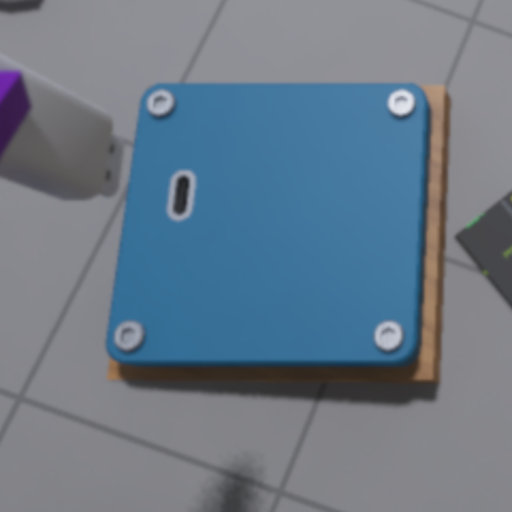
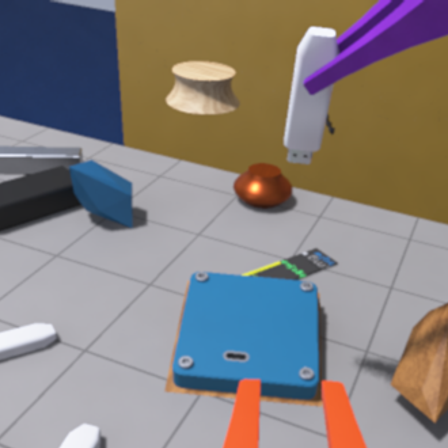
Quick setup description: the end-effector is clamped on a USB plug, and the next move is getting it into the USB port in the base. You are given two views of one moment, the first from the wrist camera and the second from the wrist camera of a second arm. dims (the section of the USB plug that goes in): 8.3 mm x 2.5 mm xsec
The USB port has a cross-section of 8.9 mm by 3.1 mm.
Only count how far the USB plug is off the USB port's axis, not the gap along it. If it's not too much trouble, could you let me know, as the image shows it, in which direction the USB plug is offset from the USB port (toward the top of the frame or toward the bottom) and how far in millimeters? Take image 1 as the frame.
Toward the bottom of the frame, 16 mm
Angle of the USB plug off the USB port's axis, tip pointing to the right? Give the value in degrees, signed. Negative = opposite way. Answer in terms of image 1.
6.9
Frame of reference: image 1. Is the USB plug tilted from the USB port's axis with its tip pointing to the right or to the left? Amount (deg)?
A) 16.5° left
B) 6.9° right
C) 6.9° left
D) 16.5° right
B
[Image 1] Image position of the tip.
(113, 168)
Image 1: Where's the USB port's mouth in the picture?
(181, 195)
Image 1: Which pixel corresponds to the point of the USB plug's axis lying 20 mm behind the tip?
(25, 128)
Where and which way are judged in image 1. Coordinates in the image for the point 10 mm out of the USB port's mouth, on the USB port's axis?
(164, 183)
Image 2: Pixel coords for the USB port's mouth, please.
(236, 356)
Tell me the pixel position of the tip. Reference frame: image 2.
(298, 161)
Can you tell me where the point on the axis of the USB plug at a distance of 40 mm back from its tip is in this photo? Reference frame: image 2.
(318, 49)
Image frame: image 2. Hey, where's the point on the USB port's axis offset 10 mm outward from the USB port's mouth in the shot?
(237, 340)
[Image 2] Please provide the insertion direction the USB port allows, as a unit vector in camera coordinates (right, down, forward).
[-0.06, 0.68, 0.73]
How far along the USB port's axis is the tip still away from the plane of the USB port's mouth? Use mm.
82 mm
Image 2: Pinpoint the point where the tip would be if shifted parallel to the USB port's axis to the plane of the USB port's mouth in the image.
(275, 323)
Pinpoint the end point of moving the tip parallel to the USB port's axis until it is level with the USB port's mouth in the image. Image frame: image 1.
(272, 269)
